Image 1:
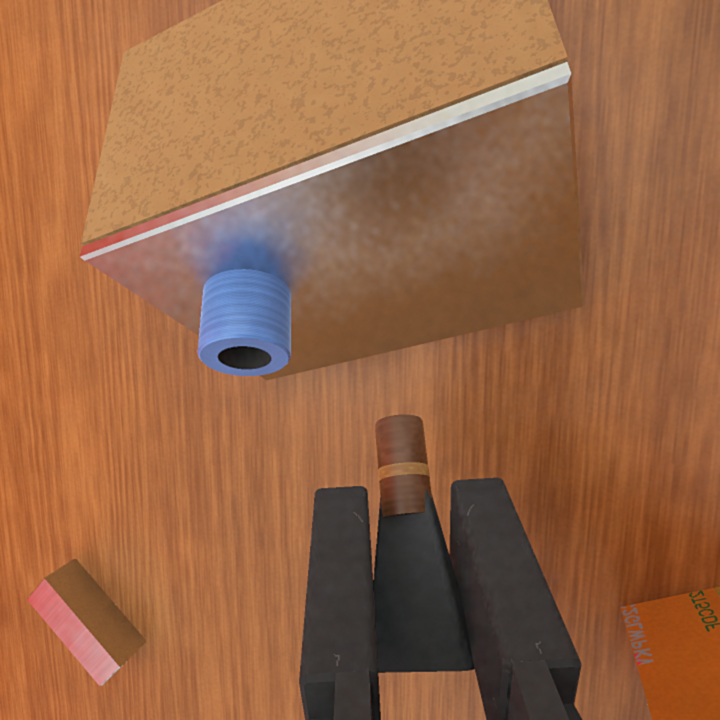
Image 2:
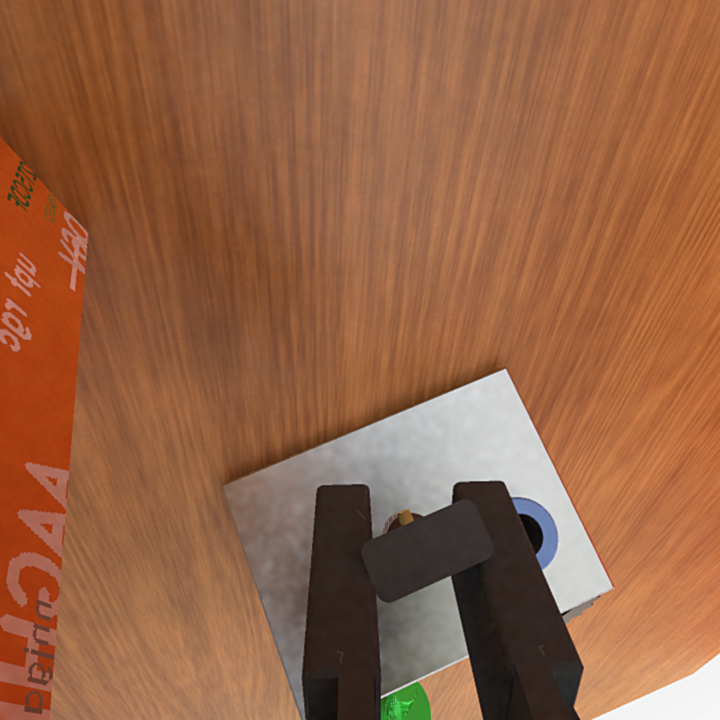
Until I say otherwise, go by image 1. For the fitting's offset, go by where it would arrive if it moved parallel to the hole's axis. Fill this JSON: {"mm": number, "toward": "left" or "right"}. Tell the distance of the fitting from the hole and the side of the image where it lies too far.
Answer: {"mm": 24, "toward": "right"}
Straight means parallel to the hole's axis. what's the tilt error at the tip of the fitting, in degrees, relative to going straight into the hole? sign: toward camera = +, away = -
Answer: +2°
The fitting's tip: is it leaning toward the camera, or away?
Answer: toward
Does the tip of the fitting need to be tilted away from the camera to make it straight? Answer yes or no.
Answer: yes
